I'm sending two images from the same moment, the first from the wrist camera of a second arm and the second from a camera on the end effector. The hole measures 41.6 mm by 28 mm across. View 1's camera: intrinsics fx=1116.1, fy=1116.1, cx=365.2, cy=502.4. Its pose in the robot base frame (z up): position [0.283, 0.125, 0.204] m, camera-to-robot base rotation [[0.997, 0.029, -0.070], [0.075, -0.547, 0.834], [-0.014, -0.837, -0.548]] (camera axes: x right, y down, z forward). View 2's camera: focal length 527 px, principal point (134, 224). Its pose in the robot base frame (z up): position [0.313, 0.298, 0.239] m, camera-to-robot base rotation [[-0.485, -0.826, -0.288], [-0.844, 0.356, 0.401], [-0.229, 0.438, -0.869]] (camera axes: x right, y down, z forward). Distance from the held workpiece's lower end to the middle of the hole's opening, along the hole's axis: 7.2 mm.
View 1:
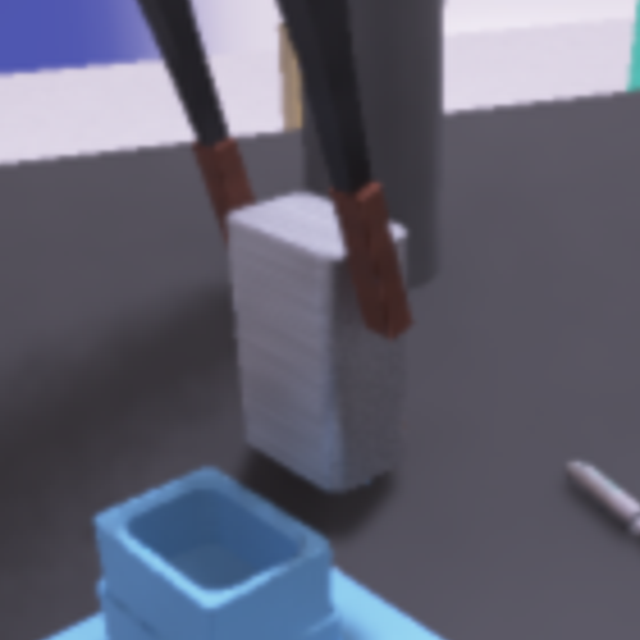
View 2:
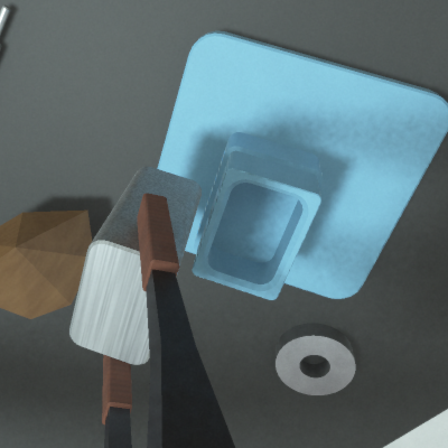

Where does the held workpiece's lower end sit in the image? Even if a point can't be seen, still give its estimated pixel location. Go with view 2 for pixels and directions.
(158, 218)
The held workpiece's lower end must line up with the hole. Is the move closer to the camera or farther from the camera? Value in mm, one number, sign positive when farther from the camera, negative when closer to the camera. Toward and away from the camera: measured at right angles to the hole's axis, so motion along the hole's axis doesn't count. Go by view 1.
-22
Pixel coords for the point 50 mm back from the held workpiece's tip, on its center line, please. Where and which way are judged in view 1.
(316, 264)
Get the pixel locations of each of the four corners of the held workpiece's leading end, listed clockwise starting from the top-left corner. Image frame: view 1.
(241, 439), (312, 408), (408, 460), (336, 496)
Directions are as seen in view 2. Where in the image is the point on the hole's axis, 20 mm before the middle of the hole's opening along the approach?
(250, 263)
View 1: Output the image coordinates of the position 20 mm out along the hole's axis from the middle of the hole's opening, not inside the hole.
(201, 459)
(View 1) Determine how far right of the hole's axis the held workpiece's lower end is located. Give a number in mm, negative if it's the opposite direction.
30
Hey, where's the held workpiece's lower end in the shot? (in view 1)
(323, 449)
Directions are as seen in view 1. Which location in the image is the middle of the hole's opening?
(209, 530)
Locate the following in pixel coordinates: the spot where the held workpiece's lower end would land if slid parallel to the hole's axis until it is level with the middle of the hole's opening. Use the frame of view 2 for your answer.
(161, 210)
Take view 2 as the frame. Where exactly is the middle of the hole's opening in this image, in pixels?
(252, 238)
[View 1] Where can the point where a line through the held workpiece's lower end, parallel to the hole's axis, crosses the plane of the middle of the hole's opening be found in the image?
(324, 473)
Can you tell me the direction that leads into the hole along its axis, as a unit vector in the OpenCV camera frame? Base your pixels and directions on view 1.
[0.01, 0.84, 0.55]
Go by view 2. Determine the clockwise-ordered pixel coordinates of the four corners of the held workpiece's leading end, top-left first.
(140, 164), (202, 184), (175, 267), (118, 248)
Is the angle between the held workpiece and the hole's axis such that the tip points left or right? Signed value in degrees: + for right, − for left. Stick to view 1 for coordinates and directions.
0
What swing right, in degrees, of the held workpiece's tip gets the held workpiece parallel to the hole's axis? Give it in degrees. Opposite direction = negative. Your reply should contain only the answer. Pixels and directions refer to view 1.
0
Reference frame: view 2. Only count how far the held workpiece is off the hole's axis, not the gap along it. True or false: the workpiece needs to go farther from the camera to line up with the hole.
True
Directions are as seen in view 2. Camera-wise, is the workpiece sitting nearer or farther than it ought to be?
nearer
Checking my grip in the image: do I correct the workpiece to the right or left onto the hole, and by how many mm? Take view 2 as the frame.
Right, 37 mm
